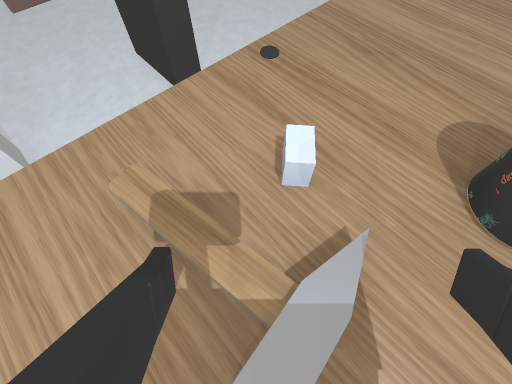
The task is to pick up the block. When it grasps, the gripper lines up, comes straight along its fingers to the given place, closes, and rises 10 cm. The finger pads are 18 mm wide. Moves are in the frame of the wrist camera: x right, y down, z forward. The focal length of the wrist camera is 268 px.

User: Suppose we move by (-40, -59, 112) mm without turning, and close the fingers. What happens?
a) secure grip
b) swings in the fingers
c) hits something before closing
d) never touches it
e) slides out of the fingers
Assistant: c
